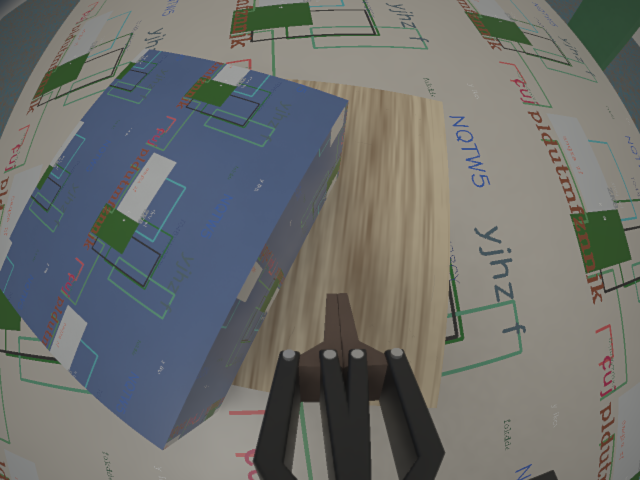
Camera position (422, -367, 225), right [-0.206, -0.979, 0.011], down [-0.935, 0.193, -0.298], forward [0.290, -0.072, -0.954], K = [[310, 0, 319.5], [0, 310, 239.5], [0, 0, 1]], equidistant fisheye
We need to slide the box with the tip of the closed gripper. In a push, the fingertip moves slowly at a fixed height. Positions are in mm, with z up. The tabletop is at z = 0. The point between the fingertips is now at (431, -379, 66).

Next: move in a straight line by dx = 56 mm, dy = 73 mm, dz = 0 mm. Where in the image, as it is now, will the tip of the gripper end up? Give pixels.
(188, 237)

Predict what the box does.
It slides along with almost no turn.

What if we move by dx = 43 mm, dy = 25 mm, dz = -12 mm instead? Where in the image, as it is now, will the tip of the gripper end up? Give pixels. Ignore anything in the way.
(276, 249)

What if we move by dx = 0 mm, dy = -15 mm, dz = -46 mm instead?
(353, 312)

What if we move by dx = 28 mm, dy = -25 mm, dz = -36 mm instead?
(361, 265)

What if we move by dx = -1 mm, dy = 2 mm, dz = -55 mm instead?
(328, 319)

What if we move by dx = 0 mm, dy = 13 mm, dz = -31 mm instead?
(311, 320)

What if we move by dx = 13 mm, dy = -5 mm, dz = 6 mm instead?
(341, 284)

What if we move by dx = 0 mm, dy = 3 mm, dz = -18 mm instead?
(328, 315)

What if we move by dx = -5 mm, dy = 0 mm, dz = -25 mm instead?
(335, 323)
